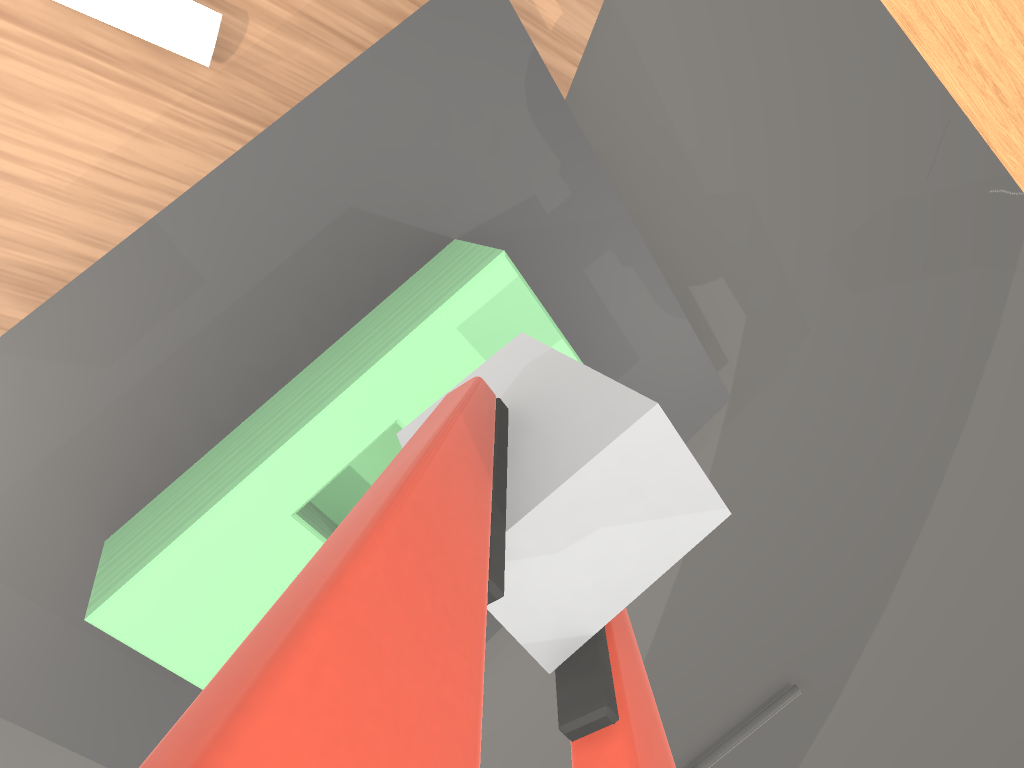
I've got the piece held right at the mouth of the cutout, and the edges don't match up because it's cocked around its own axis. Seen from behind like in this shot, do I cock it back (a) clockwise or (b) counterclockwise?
b
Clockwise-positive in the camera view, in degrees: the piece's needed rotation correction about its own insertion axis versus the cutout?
-2°
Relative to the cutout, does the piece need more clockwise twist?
No.
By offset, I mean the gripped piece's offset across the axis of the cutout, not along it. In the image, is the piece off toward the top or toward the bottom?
Top
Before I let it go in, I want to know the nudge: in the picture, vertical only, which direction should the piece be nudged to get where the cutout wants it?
Down
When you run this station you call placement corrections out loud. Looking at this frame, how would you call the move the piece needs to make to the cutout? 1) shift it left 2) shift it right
1
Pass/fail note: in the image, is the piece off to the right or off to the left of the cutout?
Off to the right
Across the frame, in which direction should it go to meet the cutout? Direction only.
left
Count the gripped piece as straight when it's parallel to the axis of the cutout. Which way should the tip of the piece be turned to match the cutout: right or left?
Left
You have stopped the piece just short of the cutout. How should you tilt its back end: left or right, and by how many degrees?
Right, 8°
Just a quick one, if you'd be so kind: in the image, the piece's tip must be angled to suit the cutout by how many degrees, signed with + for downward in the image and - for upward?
-3°
